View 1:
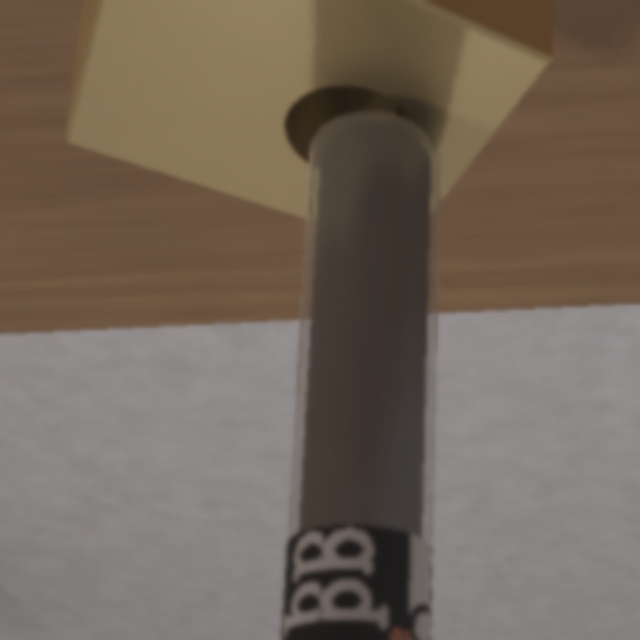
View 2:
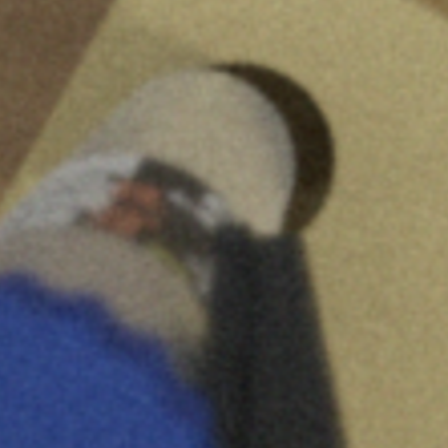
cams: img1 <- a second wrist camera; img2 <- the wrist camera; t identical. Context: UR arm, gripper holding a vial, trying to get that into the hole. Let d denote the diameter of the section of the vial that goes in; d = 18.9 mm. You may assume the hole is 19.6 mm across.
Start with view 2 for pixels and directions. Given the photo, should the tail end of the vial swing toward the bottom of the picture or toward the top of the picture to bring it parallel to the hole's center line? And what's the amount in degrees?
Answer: 0 degrees
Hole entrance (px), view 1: (352, 135)
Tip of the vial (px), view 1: (376, 152)
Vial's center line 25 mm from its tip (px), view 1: (370, 304)
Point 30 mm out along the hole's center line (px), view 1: (343, 317)
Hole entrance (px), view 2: (237, 160)
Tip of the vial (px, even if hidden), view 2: (197, 164)
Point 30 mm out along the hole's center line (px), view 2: (212, 208)
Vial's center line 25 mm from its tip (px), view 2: (173, 205)
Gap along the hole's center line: 3 mm
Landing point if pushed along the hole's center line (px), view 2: (200, 160)
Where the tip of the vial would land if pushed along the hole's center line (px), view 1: (377, 135)
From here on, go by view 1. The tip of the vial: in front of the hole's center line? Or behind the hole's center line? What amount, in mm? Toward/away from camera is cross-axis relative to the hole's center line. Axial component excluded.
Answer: In front, 1 mm
